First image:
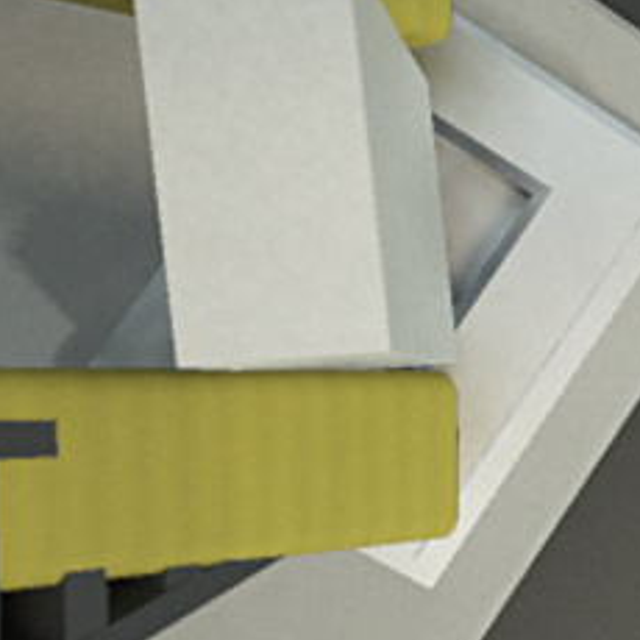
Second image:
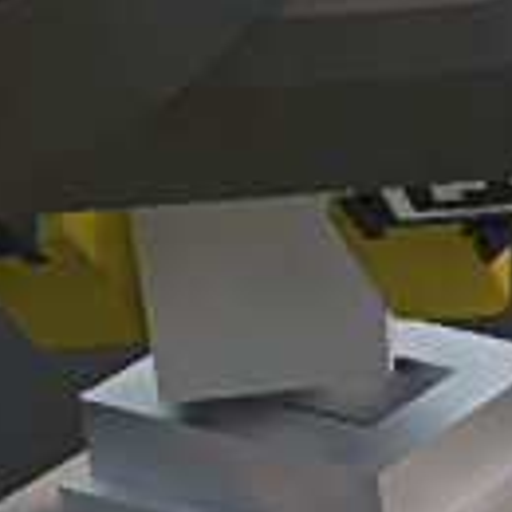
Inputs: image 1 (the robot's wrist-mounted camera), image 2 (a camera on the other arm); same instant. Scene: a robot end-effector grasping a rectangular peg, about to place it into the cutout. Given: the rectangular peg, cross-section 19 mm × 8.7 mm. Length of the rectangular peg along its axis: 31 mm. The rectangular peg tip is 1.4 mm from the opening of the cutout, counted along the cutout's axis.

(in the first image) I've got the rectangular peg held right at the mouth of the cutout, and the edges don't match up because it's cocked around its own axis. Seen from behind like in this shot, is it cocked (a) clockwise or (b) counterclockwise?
b

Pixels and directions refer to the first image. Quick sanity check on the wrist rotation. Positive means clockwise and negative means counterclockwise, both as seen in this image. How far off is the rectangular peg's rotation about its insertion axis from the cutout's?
-38°

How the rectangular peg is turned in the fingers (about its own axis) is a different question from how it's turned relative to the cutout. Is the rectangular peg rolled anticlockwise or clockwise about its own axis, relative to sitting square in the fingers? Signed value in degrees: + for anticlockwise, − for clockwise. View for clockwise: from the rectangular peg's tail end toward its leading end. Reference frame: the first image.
5

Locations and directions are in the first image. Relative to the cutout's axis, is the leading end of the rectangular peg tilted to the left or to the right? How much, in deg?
0°

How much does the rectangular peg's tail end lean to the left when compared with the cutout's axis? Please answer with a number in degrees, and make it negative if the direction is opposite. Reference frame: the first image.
0

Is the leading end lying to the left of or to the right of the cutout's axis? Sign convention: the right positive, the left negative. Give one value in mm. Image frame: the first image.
-1

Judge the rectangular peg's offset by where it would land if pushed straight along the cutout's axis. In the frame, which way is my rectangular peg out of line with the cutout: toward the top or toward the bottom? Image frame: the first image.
top

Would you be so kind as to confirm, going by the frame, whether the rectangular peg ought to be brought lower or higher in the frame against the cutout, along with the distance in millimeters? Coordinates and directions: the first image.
Lower, 3 mm
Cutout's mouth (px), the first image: x=391, y=271
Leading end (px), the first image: x=372, y=226
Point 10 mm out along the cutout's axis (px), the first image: x=367, y=258
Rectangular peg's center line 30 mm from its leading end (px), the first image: x=267, y=154
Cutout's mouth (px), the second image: x=319, y=374
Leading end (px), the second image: x=281, y=367
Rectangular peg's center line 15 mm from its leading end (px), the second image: x=257, y=204
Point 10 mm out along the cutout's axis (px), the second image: x=304, y=267
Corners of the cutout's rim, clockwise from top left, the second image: x=197, y=376, x=271, y=332, x=442, y=372, x=370, y=420
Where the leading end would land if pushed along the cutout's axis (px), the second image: x=283, y=382
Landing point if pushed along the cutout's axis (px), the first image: x=375, y=228
